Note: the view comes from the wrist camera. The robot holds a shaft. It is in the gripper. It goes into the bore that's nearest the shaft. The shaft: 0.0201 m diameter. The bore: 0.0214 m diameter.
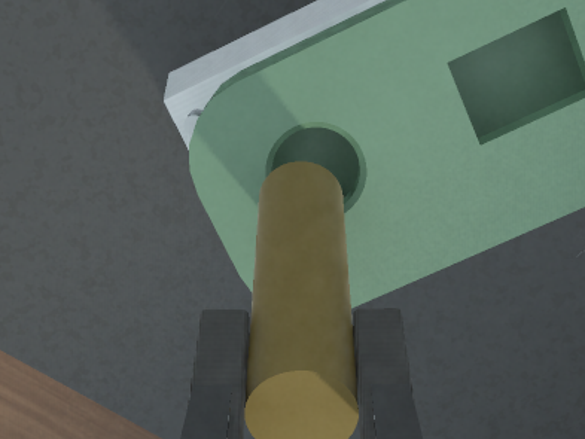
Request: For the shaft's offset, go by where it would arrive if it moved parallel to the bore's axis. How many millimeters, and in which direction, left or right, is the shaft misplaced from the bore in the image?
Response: 3.6 mm, left
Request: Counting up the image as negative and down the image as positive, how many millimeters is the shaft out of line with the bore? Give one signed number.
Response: +5.8 mm
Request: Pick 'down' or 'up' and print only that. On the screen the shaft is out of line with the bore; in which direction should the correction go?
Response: up
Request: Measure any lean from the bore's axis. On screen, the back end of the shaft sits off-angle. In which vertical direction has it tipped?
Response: Down
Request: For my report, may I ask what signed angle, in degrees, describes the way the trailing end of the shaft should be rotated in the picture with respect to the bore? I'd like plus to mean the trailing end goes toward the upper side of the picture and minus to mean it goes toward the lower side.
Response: +15.0°
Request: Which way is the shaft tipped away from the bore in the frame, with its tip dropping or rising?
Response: rising
